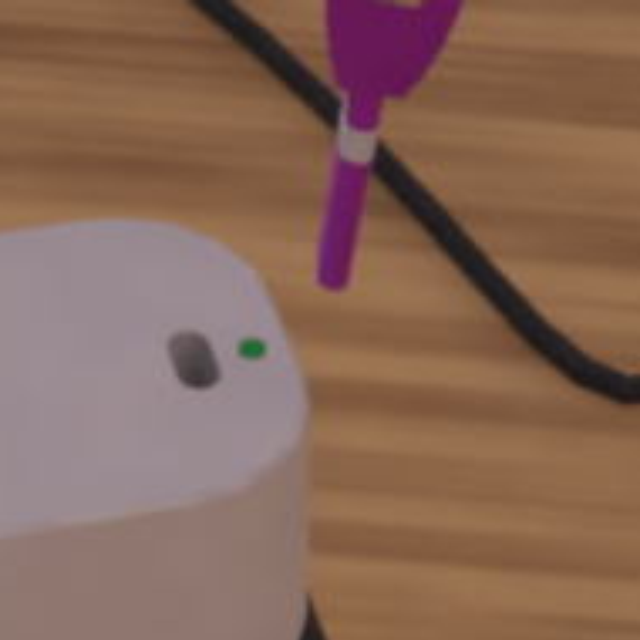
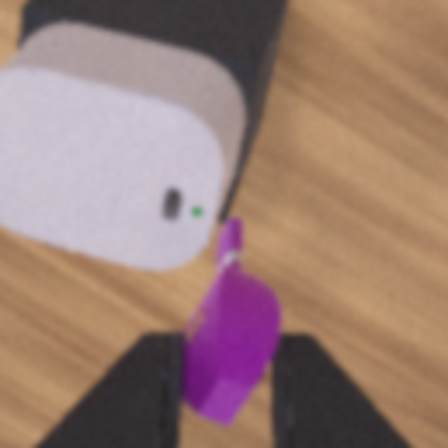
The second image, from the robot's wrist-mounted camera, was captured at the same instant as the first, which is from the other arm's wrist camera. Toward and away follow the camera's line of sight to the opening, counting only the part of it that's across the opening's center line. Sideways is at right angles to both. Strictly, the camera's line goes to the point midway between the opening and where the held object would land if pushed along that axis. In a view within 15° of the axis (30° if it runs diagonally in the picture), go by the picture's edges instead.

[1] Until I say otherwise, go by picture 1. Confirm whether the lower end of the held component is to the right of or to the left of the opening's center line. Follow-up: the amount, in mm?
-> right, 10.1 mm

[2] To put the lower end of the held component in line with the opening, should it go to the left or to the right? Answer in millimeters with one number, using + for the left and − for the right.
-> 10.1

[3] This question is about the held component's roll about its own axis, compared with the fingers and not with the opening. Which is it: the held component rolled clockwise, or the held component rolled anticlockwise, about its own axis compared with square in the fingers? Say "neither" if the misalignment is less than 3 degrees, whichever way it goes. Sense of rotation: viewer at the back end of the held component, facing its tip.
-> clockwise

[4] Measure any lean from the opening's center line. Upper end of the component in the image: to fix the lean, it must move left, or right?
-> left

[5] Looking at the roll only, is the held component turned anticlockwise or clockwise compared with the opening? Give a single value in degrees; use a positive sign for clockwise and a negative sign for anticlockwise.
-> 16

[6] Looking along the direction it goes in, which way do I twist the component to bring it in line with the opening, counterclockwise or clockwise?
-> Twist it 16° counterclockwise.

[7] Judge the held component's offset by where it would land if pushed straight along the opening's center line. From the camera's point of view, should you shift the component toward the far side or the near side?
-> The near side

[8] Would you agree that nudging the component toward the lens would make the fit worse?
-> No

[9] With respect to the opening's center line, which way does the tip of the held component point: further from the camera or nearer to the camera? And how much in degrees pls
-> nearer, 4 degrees

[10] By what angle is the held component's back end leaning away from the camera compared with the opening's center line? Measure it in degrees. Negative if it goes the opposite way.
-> 4
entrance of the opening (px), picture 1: (193, 359)
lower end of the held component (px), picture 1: (332, 269)
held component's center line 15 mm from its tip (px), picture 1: (366, 86)
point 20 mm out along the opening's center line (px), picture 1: (188, 127)
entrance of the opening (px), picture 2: (172, 204)
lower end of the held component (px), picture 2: (230, 230)
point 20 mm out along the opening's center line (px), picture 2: (142, 269)
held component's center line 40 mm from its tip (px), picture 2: (225, 388)
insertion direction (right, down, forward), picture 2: [0.15, -0.39, 0.91]
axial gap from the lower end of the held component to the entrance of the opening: 5.2 mm
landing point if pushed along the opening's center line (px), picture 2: (235, 214)
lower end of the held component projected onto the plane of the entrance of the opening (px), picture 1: (330, 326)

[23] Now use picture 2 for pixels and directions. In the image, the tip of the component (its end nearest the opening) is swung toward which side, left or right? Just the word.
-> left
